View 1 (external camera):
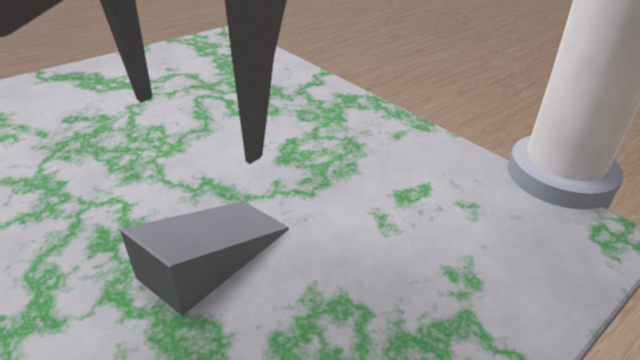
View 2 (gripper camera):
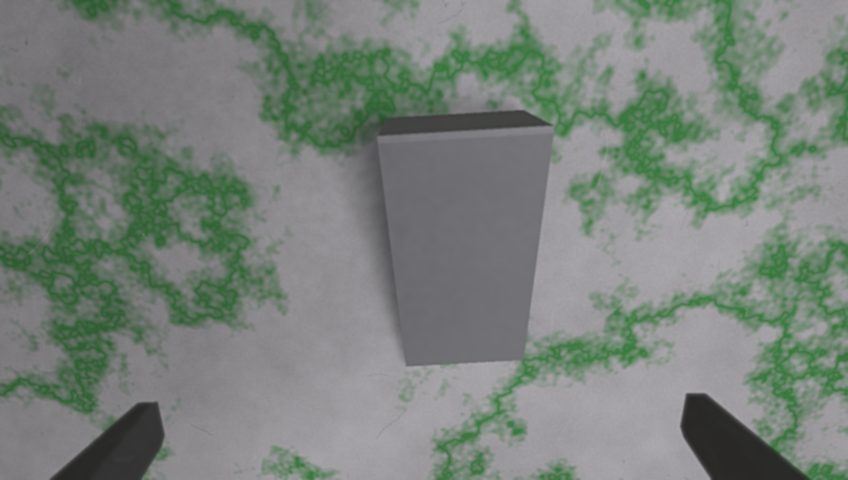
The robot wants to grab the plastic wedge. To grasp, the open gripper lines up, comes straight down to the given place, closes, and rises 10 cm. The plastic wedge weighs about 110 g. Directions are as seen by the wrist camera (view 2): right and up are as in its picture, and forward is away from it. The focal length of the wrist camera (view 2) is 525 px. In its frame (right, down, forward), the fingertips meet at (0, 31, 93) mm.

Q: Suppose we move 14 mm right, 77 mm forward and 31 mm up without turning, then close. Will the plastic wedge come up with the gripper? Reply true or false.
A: false

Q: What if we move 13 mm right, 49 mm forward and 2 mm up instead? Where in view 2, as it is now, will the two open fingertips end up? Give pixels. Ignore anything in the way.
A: (302, 350) and (641, 345)
